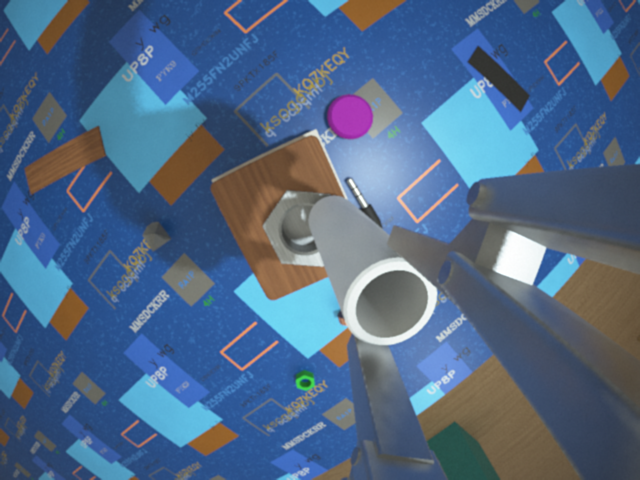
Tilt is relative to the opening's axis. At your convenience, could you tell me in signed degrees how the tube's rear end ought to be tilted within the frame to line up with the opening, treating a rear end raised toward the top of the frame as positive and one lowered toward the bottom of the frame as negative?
+2.9°

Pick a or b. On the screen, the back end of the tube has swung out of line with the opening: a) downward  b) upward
a

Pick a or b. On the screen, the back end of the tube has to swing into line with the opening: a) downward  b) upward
b

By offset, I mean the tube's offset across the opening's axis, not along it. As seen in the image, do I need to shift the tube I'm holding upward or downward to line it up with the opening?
downward

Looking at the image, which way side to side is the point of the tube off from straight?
Left

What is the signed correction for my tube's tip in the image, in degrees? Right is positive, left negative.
3.8°

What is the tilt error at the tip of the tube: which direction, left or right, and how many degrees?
Left, 3.8°

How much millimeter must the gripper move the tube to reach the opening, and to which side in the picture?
20 mm to the left

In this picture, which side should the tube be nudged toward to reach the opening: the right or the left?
It should be nudged toward the left.

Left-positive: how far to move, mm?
20 mm
